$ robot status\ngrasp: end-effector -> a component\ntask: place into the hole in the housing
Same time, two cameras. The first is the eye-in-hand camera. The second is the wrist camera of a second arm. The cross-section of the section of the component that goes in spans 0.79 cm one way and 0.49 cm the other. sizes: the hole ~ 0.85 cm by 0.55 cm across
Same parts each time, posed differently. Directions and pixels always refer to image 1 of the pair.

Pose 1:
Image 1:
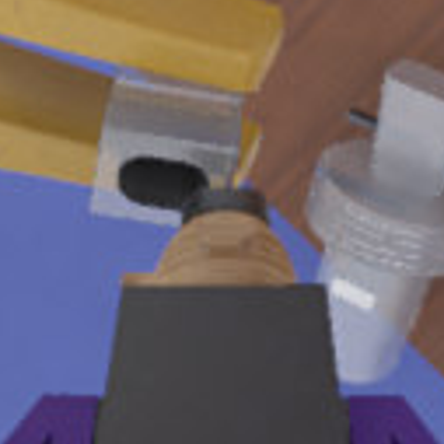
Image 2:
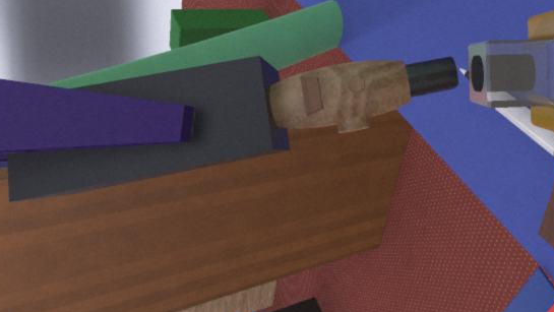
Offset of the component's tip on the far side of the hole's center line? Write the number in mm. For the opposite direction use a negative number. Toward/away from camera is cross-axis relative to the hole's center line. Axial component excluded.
+0.6
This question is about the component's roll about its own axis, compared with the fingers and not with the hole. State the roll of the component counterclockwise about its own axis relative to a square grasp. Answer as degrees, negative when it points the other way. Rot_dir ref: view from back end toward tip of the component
0
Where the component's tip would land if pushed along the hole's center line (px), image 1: (226, 195)
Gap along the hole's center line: 2.6 mm

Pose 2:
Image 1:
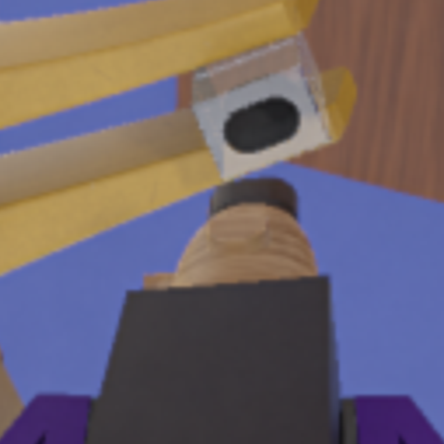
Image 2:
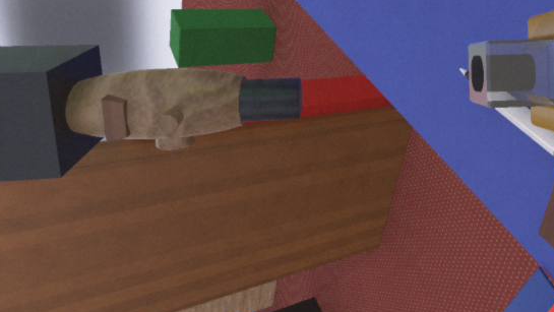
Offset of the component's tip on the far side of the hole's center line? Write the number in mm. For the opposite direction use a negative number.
-2.6
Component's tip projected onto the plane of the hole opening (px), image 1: (250, 103)
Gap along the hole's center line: 25.9 mm
